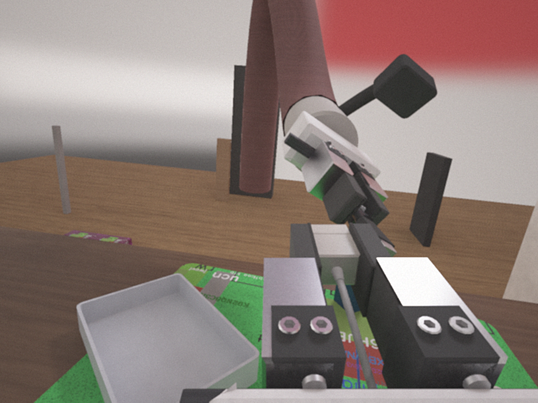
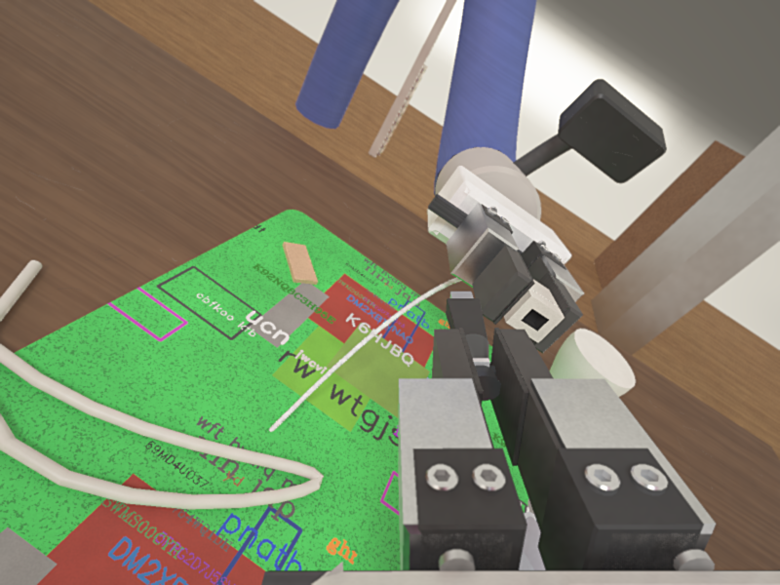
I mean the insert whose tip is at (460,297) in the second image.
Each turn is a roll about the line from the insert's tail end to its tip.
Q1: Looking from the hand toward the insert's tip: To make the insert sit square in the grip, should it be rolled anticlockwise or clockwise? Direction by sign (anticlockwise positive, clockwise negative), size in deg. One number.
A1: 0.0

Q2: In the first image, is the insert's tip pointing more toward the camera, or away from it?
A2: toward

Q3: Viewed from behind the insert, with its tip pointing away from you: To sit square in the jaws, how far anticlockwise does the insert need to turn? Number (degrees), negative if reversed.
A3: 0.0
